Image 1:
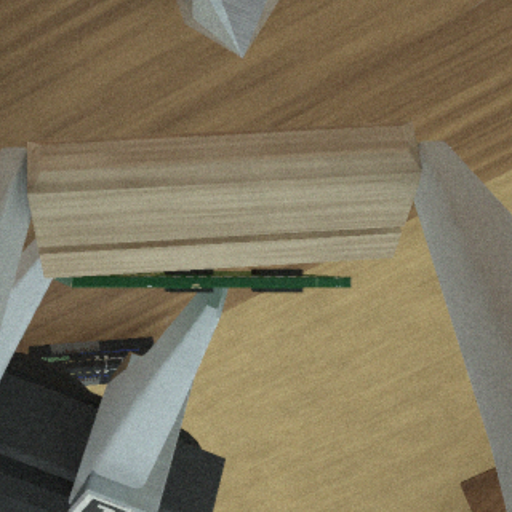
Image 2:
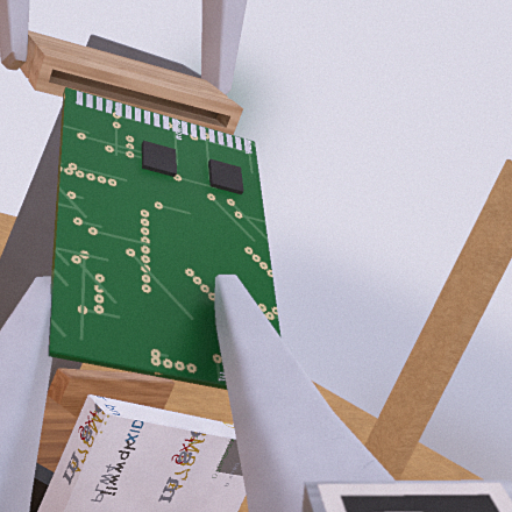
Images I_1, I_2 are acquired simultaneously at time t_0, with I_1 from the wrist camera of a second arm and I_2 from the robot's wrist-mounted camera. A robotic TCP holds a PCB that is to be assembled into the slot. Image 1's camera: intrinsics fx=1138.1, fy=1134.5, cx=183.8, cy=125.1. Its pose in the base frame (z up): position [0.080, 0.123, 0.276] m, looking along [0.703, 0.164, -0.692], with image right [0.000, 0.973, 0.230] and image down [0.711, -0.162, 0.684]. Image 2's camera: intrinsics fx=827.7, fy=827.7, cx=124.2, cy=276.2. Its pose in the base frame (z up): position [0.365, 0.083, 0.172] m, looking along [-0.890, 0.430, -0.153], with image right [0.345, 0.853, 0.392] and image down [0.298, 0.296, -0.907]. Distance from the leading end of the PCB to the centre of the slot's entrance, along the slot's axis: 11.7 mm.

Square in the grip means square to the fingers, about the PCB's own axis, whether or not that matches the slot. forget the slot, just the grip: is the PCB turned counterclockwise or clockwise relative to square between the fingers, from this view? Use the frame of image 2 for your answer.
clockwise
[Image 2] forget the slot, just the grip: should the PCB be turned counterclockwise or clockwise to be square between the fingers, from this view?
counterclockwise
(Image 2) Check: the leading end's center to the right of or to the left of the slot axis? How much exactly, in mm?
0.0 mm
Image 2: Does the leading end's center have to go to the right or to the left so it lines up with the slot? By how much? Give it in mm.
0.0 mm
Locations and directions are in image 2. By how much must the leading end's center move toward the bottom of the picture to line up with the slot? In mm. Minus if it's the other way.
+0.1
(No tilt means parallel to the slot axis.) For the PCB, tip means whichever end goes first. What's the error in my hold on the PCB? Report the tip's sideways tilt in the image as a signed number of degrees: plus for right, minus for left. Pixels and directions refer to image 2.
15°
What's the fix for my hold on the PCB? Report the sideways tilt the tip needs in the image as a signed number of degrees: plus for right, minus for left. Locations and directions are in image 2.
-15°
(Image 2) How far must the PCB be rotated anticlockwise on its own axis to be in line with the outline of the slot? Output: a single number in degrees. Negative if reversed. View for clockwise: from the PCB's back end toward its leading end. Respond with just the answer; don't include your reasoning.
-2
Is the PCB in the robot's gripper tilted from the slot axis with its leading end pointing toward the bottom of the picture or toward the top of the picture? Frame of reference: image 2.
Up
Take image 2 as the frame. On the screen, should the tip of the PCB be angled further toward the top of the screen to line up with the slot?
No
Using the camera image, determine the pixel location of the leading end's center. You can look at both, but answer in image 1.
(214, 282)
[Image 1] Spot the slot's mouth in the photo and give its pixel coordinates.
(217, 243)
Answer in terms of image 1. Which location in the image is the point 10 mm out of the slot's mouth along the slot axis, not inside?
(214, 276)
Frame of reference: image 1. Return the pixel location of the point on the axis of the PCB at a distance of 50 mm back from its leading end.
(164, 275)
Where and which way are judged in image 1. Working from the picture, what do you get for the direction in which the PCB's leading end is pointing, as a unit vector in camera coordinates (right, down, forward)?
[0.16, -0.11, -0.98]
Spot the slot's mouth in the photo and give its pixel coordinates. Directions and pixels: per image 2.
(143, 100)
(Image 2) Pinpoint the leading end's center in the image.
(162, 117)
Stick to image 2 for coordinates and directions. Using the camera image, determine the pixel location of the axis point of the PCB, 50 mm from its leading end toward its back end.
(170, 327)
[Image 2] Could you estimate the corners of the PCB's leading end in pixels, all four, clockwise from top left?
(66, 86), (254, 140), (250, 145), (63, 92)
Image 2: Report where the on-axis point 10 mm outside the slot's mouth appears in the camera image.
(159, 115)
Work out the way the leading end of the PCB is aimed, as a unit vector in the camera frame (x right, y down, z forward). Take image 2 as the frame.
[0.00, -0.81, 0.59]
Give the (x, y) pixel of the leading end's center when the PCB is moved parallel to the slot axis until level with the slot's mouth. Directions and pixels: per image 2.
(144, 99)
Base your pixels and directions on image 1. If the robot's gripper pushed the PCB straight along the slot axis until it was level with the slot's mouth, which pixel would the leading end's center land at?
(217, 244)
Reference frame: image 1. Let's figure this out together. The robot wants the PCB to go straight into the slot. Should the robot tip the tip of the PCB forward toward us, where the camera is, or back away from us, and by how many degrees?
Back away from us, 27 degrees.
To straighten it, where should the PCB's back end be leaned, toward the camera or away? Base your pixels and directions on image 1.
It should be leaned toward the camera.
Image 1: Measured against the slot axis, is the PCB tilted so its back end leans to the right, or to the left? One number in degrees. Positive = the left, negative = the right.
+11
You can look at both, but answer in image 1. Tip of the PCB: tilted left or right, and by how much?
Right by 11°
